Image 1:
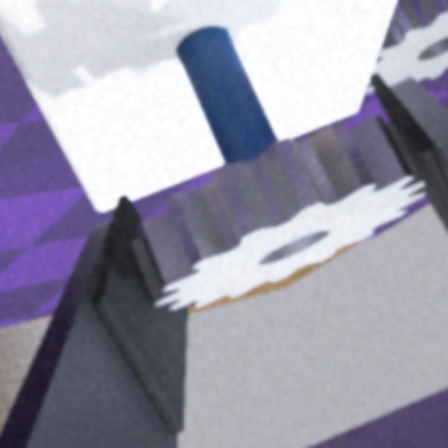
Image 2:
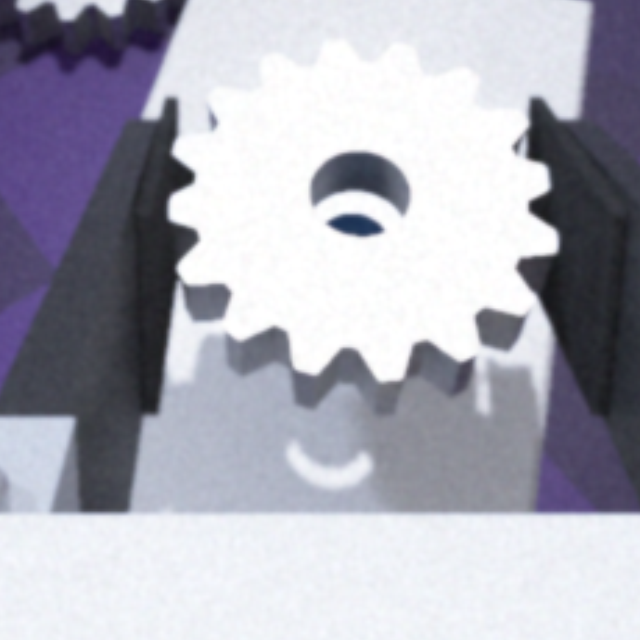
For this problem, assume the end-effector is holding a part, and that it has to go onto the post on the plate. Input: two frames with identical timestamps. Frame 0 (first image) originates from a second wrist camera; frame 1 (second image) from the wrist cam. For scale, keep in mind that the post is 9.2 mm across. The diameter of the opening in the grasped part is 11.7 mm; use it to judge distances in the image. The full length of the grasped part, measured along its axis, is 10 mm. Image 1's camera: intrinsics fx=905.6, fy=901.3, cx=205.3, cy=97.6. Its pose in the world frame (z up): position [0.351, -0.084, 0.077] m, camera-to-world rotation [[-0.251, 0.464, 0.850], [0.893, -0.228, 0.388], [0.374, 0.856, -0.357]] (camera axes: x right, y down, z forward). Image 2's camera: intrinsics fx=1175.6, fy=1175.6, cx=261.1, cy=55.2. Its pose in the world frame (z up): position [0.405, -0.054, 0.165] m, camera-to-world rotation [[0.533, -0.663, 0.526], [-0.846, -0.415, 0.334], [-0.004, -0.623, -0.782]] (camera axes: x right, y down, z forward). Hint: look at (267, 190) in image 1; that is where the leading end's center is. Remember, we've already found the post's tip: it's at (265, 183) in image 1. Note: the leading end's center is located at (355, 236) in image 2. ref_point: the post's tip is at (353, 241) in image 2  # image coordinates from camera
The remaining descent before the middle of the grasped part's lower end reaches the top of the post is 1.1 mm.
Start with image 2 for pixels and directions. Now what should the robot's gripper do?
It's lined up and straight, so slide it straight on.
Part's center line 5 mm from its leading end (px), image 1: (281, 220)
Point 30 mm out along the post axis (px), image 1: (352, 376)
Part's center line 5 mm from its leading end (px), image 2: (358, 213)
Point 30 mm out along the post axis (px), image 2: (371, 87)
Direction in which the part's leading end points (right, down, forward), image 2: [0.02, 0.62, 0.78]
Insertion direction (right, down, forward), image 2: [0.00, 0.62, 0.78]
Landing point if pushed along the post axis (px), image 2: (355, 240)
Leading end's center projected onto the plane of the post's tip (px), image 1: (264, 183)
